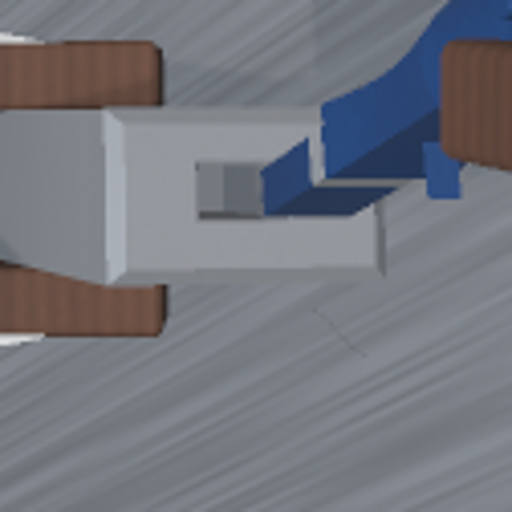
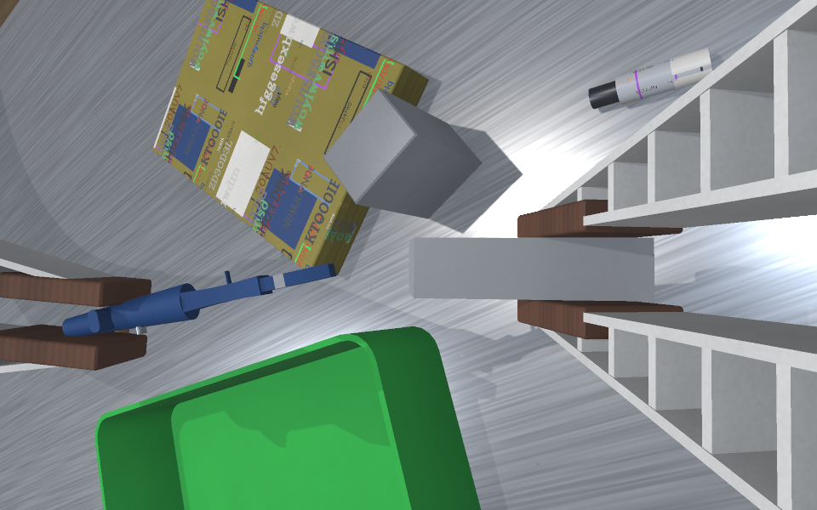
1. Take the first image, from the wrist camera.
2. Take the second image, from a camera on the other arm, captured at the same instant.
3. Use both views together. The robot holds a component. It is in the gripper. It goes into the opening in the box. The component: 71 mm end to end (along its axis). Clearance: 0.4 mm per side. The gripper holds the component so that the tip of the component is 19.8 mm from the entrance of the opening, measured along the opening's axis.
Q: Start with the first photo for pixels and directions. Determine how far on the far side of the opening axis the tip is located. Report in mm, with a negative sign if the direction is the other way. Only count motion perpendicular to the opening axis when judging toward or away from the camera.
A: -1.8
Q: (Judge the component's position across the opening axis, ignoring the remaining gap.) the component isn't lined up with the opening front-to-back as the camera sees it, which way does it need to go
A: back, away from the camera
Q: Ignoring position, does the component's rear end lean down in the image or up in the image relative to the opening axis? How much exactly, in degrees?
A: 13° up
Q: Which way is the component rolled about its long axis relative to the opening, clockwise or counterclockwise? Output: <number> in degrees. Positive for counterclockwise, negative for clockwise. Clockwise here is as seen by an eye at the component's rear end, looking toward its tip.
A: -1
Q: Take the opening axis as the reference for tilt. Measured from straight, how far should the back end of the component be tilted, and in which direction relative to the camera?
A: 2°, away from the camera
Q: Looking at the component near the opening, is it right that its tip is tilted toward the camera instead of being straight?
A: No
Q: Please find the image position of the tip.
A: (303, 194)
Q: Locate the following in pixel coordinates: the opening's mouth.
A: (244, 191)
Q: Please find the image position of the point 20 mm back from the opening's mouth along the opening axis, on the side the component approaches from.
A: (329, 199)
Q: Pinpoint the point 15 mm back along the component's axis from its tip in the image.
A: (373, 149)
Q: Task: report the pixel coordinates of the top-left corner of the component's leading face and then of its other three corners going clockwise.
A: (259, 171), (344, 171), (348, 218), (262, 217)
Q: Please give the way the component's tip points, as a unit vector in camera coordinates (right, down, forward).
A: [-0.14, 0.32, 0.94]
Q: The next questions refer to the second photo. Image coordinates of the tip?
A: (332, 269)
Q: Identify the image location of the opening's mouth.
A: (413, 269)
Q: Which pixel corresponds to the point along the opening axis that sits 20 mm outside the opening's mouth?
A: (333, 268)
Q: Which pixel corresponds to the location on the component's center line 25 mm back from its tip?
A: (236, 291)
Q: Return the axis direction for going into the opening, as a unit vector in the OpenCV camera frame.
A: [0.99, 0.00, -0.12]
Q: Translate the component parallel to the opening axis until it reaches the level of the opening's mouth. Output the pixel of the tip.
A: (412, 270)
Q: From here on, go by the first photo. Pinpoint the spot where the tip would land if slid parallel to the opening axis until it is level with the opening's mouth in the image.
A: (221, 187)
